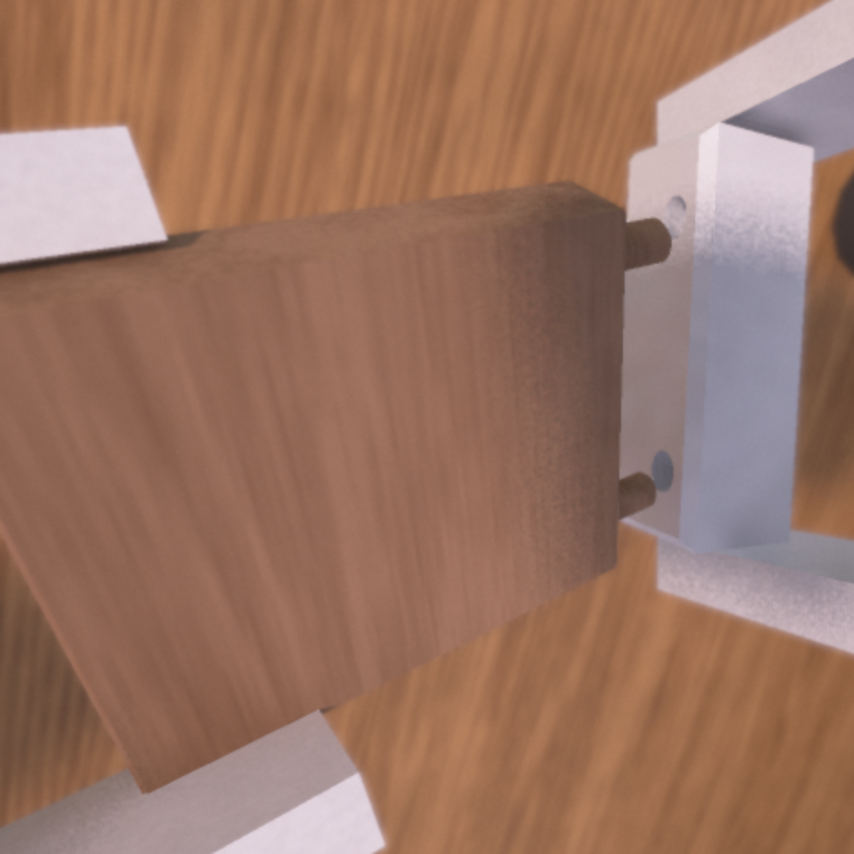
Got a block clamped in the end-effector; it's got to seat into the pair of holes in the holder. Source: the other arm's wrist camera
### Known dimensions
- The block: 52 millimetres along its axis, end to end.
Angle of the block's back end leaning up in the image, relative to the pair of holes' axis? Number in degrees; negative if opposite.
-17
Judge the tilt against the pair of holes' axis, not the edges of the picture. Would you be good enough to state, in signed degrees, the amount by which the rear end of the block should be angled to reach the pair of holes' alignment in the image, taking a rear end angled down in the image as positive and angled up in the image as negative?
-17°
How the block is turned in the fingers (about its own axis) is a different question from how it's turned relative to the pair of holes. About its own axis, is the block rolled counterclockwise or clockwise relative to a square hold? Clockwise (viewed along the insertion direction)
clockwise
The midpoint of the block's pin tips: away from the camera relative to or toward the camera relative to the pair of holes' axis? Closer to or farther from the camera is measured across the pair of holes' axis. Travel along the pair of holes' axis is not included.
toward
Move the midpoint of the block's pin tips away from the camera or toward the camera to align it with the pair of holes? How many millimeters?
away, 8.6 mm
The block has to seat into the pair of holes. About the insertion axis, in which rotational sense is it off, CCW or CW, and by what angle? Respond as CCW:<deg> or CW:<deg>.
CW:24
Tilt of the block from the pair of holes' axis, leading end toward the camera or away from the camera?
away
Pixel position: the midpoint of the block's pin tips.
(654, 375)
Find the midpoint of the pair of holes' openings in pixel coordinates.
(668, 346)
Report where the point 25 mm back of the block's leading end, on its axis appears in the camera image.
(428, 451)
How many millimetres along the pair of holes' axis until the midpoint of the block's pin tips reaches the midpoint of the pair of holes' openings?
6.7 mm
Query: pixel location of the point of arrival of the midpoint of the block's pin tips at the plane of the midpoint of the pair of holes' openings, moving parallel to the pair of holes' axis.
(706, 377)
